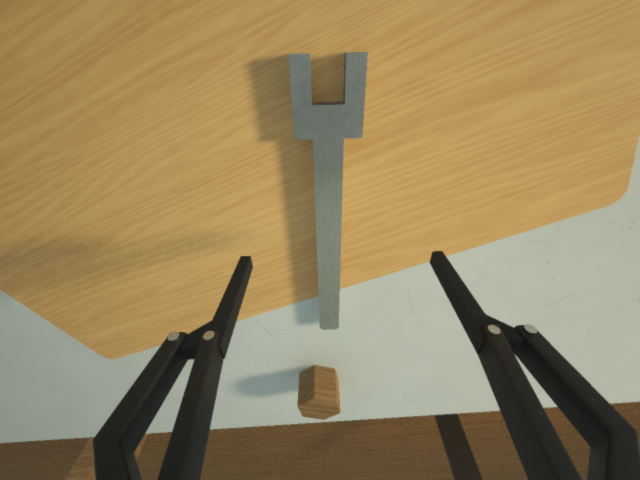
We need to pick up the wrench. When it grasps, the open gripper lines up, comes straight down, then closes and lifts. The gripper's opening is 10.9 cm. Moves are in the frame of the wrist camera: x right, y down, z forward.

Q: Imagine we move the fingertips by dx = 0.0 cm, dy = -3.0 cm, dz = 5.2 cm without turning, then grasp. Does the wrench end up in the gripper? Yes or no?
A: Yes

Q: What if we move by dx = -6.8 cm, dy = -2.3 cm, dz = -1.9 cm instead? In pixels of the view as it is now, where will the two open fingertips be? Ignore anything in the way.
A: (118, 221) and (319, 216)

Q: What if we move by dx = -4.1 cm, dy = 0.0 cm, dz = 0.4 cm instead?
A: (188, 261) and (362, 256)

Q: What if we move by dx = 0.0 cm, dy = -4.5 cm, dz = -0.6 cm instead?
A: (249, 186) and (435, 180)

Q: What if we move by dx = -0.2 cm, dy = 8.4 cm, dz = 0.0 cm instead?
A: (249, 398) and (428, 395)

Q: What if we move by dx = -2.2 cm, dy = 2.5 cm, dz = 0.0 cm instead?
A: (216, 301) and (394, 297)

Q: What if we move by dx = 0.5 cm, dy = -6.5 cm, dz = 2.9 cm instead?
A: (269, 168) and (421, 163)

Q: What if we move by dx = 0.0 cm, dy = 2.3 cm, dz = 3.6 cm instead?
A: (264, 288) and (410, 285)

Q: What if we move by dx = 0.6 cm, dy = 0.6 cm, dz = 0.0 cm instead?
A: (261, 271) and (440, 266)
